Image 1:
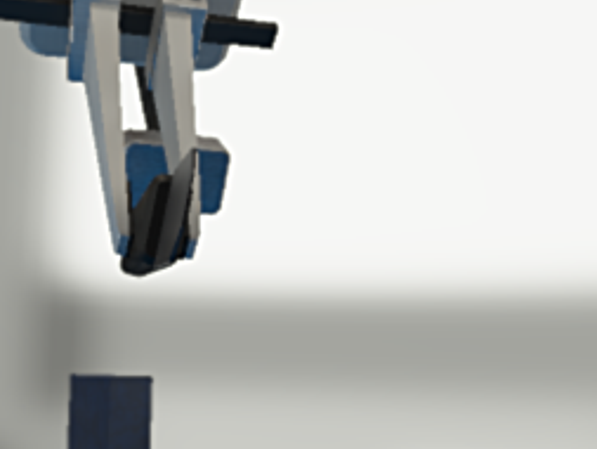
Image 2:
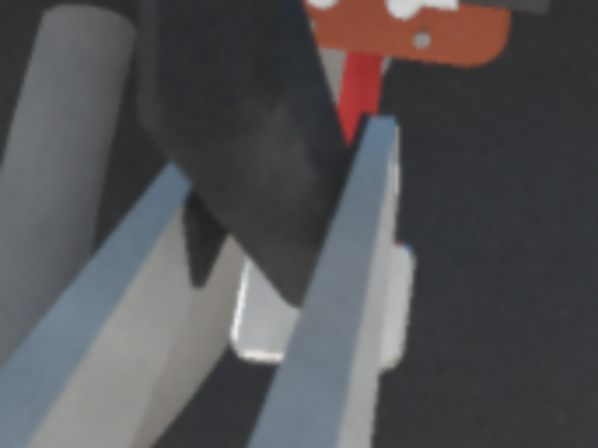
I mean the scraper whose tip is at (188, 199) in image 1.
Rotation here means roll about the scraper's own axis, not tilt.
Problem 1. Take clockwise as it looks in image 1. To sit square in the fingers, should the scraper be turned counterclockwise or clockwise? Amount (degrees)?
counterclockwise, 9°
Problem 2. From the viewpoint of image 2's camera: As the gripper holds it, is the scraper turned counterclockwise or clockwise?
counterclockwise
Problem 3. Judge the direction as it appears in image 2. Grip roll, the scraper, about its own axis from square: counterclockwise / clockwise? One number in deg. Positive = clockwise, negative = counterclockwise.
-9
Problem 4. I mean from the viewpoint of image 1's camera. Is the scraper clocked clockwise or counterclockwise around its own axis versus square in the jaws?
clockwise
